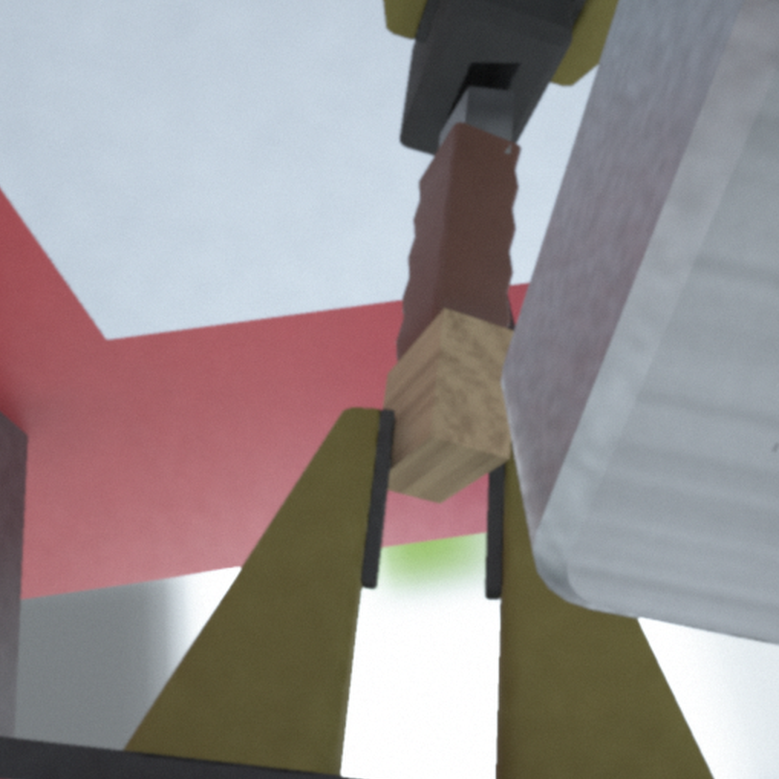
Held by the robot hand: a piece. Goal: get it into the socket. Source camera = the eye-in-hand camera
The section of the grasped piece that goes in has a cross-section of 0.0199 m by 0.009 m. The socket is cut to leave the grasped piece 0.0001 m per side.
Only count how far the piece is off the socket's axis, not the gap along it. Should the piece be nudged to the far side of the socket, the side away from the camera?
No
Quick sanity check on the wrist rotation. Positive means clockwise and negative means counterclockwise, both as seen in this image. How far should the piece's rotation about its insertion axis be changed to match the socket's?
-6°
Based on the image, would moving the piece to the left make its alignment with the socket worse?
Yes
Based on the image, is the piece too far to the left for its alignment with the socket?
Yes
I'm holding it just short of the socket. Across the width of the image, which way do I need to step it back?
To the right.
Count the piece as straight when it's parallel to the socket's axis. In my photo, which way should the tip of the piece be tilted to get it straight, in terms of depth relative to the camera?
Away from the camera
